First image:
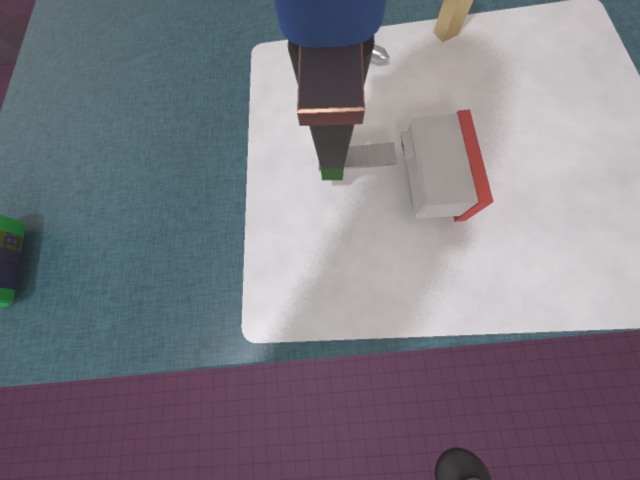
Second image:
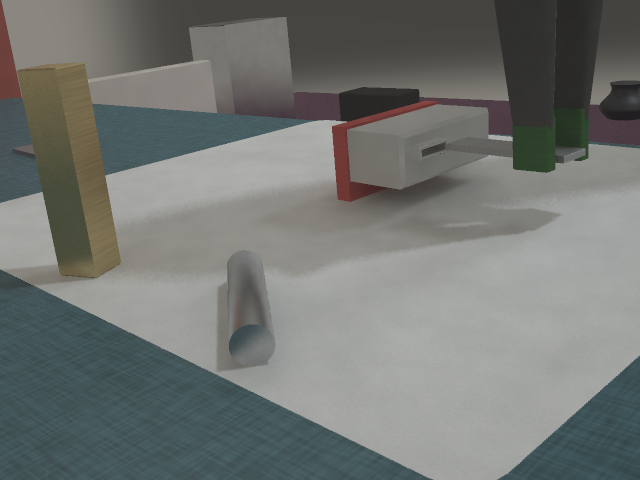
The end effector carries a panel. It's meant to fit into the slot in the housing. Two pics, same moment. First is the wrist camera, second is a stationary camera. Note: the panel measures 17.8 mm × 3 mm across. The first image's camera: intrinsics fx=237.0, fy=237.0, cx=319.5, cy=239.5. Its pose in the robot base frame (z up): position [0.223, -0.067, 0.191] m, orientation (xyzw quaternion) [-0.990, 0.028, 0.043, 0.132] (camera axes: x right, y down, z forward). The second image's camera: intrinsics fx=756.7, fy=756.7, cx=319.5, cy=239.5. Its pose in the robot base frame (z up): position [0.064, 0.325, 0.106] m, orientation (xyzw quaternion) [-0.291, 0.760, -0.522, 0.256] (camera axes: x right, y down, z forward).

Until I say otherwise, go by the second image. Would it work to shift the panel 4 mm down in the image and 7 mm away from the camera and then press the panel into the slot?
No. That move goes the wrong way. Move the panel 4 mm down in the image and 7 mm towards the camera. Then slide it straight in.
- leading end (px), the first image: [395, 153]
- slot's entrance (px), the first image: [402, 145]
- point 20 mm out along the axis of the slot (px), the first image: [376, 147]
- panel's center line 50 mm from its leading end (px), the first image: [329, 159]
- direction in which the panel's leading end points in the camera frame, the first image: [0.99, -0.07, -0.08]
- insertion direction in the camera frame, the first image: [0.99, -0.07, -0.08]
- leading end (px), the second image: [456, 143]
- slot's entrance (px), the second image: [434, 149]
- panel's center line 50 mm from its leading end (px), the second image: [555, 153]
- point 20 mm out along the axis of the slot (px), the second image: [470, 153]
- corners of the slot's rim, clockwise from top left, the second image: [421, 150], [445, 141], [446, 149], [421, 157]
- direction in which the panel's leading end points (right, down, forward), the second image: [-0.70, -0.18, 0.69]
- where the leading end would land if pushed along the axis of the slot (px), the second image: [443, 142]
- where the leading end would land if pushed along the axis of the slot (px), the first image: [404, 152]
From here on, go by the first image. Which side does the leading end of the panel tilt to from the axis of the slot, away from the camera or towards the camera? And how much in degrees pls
0.0 deg
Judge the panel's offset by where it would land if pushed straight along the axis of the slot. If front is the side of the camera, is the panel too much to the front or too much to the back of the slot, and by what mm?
Too much to the front, 6 mm.
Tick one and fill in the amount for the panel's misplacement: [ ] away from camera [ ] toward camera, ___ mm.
Toward camera, 6 mm
